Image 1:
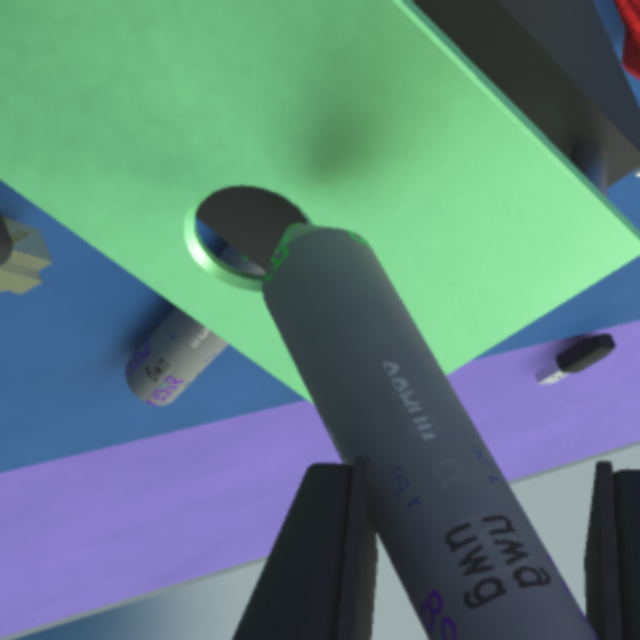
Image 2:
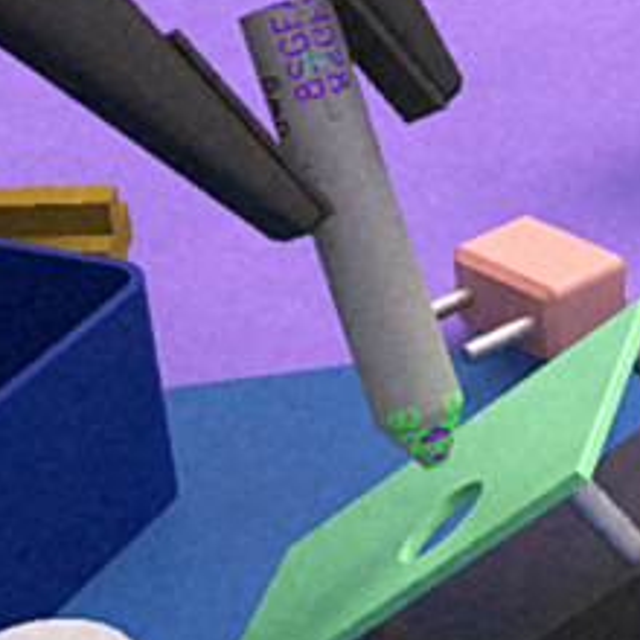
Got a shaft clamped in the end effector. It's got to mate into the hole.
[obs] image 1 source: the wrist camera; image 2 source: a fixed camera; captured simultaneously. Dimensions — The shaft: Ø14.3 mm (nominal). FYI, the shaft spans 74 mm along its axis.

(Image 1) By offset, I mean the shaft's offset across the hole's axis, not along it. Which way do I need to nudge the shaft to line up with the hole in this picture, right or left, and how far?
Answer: Left, 5.2 mm

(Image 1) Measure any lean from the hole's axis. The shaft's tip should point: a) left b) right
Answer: b

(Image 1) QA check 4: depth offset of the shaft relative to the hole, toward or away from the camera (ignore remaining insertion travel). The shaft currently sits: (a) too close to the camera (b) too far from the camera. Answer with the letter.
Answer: a

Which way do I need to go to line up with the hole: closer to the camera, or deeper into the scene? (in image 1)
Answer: Deeper into the scene.

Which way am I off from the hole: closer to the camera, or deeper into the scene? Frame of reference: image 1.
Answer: Closer to the camera.

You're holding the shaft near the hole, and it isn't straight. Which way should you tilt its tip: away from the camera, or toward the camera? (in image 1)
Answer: toward

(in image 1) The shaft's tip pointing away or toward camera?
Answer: away

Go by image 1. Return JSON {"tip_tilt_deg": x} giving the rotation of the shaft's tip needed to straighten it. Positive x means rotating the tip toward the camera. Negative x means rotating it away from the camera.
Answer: {"tip_tilt_deg": 9}
